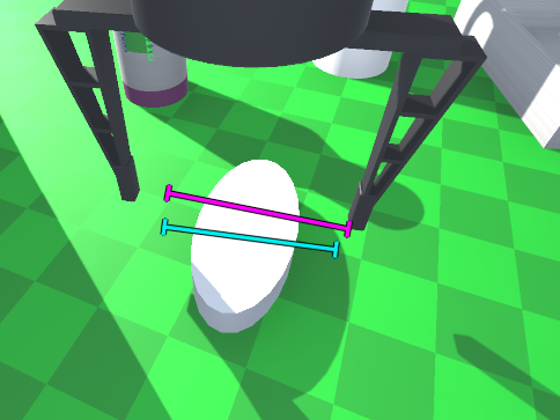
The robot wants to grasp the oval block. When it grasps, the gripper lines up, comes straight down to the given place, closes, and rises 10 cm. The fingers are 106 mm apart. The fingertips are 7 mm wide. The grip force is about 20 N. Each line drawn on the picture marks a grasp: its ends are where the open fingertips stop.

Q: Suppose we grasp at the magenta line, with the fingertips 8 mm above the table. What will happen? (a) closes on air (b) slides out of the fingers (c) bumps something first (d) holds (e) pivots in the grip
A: d
